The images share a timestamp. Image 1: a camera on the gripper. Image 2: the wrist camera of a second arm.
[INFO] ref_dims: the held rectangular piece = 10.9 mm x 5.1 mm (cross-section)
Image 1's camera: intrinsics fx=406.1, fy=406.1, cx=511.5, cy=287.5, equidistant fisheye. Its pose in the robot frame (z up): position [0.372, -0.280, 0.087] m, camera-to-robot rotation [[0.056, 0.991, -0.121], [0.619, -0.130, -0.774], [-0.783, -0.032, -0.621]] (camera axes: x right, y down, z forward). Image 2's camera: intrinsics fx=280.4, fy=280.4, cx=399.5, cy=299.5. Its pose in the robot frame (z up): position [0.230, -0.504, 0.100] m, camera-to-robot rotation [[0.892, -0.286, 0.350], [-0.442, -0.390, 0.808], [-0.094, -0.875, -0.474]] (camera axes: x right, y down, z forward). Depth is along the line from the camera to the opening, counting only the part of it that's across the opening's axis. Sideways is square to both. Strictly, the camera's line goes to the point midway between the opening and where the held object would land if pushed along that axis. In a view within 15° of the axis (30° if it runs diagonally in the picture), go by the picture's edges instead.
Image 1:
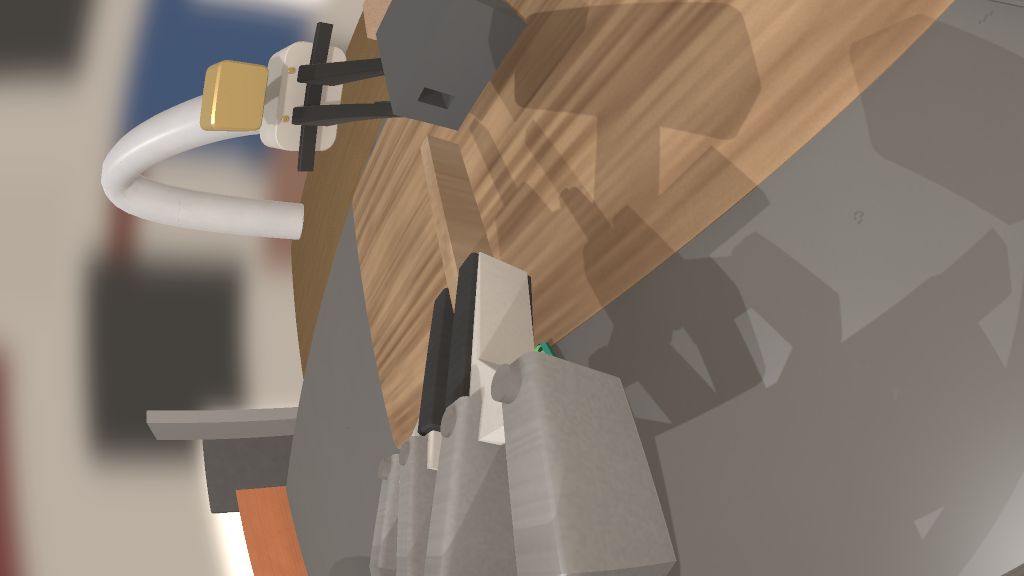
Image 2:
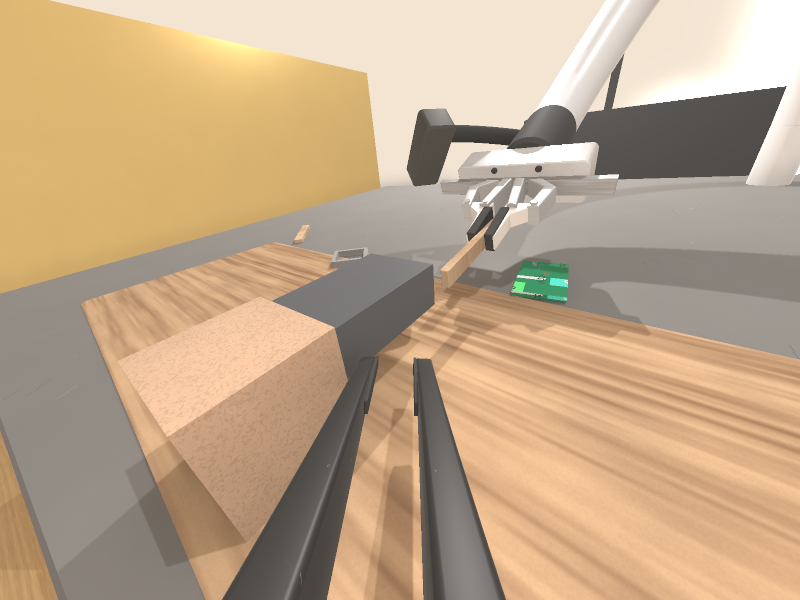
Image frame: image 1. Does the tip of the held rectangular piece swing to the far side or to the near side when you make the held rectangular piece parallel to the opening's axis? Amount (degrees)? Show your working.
Tip at [439, 145]
30 mm back along its center line: [455, 209]
If it were straight, that would be at [463, 213]
The difference has a component of 6.8 px to the near side
At about 2.42 px/mm, that's 6.8 / 2.42 = 2.8 mm
Its tail end leans asin(2.8 / 30) = 5° that way, so its tip points to the far side
Answer: Near side, 5°
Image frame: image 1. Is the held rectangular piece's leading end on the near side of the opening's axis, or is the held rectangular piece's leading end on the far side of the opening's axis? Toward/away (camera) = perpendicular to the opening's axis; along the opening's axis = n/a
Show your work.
Image 1: tip at [439, 145], opening at [436, 98]
Image 2: tip at [444, 279], opening at [419, 279]
Let g be the gap along the axis, d the offset away from image 1's camera, and s the offset to the right in image 1
s ≈ -4.2 mm
In image 1 it looks 14.1 mm out along the axis: 0.56 g + 0.83 d + 0.02 s = 14.1
In image 2 it looks 8.2 mm across the axis (down is positive): 0.99 d + 0.16 s = 8.2
Solving: g = 12.0 mm, d = 9.0 mm
Answer: Far side
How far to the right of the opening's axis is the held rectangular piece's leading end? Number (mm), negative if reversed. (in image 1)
-4.2
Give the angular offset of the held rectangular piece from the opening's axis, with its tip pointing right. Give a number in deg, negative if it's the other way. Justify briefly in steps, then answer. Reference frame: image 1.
Tip at [439, 145]
30 mm back along its center line: [455, 209]
If it were straight, that would be at [463, 213]
The difference has a component of 6.1 px left
At about 3.81 px/mm, that's 6.1 / 3.81 = 1.6 mm
Its tail end leans asin(1.6 / 30) = 3° that way, so its tip points right
Answer: 3
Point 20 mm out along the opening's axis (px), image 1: [450, 134]
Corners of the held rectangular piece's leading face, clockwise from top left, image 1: [427, 135], [456, 144], [450, 154], [421, 146]
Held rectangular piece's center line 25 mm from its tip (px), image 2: [462, 260]
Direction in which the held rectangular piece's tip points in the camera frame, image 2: [-0.56, 0.53, -0.64]
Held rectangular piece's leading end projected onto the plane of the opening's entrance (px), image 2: [433, 287]
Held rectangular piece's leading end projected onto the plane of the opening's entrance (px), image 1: [431, 123]
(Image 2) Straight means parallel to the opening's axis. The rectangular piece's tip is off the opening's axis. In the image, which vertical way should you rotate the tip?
Up
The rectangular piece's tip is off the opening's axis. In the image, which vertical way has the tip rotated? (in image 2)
Down
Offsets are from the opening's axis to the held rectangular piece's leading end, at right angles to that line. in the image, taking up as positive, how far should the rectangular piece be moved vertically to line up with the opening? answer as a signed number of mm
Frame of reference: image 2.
+8.4 mm
